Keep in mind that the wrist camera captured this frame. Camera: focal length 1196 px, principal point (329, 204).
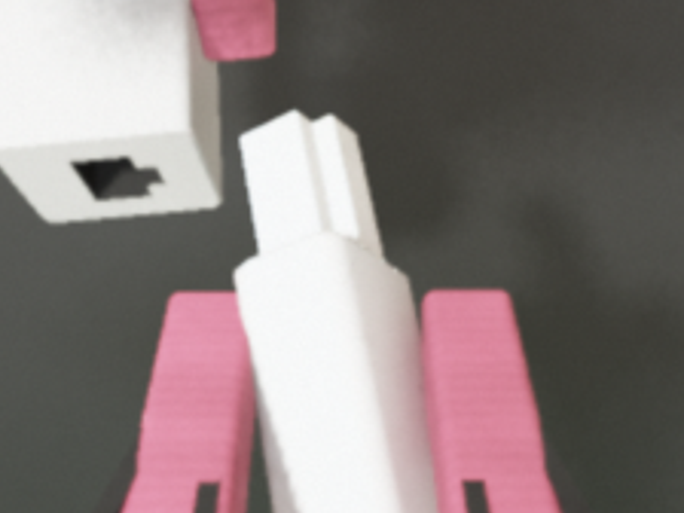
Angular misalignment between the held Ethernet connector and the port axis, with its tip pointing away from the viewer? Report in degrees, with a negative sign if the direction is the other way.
6.9
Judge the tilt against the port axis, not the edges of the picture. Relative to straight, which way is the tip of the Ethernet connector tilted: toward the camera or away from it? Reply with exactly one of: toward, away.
away
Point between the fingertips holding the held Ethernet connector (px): (340, 331)
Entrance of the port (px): (112, 179)
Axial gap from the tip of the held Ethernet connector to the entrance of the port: 1.4 mm
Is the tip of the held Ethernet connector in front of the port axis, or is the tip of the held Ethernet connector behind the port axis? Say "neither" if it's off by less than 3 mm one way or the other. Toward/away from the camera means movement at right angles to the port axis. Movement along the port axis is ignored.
In front
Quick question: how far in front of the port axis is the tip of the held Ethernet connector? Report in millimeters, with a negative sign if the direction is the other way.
11.1
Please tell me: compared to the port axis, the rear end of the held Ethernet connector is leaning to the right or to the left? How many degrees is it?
5.9° right
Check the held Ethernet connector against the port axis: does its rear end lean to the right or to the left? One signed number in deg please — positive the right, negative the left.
5.9
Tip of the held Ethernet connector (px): (297, 144)
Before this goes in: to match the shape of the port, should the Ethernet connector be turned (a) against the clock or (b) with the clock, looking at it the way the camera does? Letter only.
b
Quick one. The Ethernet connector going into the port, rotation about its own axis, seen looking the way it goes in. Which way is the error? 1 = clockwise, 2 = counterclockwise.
2
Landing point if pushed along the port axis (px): (297, 132)
